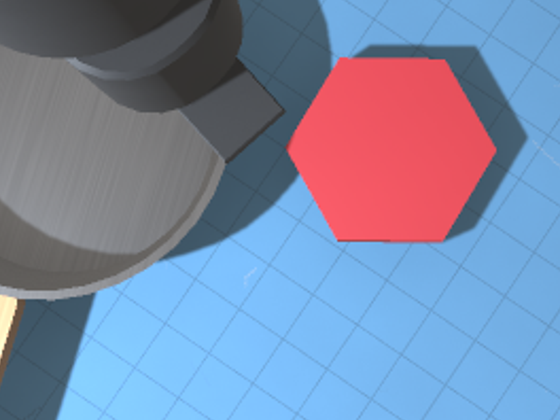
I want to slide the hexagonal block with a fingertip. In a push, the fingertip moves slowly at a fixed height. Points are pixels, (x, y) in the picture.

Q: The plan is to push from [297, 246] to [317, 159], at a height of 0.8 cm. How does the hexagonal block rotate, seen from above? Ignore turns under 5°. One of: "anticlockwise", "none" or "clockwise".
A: clockwise
